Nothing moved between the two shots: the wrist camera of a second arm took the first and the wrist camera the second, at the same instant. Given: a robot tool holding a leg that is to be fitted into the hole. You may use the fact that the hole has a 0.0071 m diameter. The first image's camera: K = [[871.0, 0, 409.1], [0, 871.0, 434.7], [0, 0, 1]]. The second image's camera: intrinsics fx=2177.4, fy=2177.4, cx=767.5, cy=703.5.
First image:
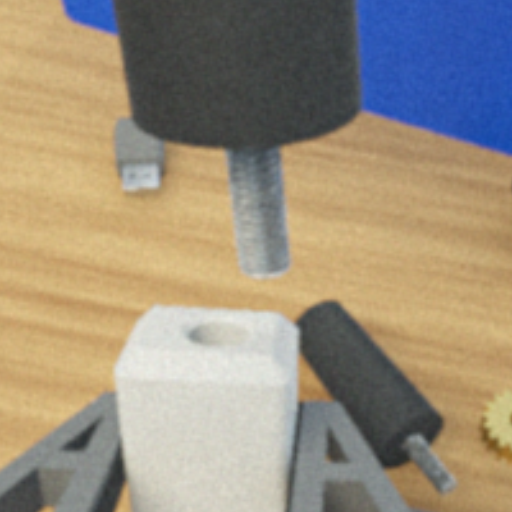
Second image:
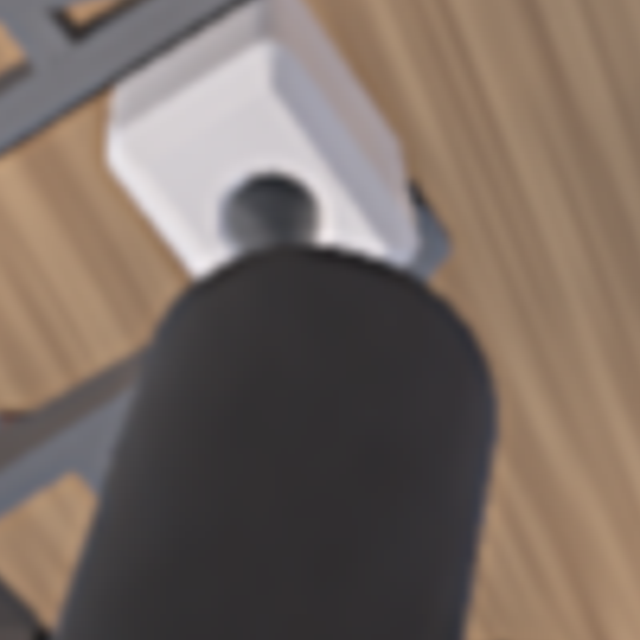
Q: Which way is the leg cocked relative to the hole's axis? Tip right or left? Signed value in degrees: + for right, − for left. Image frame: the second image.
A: 8.4
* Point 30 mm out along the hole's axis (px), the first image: (207, 49)
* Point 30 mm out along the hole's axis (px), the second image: (288, 401)
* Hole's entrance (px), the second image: (275, 221)
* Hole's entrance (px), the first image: (218, 330)
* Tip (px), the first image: (265, 266)
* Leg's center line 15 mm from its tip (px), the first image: (251, 135)
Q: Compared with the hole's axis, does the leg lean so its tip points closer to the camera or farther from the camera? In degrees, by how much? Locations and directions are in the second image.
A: 0.4° farther
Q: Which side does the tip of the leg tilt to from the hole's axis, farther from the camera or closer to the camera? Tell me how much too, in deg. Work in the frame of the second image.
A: 0.4° farther
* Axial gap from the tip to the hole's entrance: 7.2 mm
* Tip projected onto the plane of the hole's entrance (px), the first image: (265, 323)
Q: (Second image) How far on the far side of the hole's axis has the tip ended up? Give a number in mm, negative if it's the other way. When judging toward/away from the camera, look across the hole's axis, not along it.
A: 3.3
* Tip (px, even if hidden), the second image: (348, 298)
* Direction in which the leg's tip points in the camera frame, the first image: [-0.01, 0.76, 0.65]
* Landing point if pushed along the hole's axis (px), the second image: (343, 260)
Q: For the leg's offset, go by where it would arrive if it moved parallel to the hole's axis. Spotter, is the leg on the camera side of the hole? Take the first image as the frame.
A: No
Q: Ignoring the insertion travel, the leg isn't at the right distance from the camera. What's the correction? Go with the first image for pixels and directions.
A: Bring it closer to the camera.
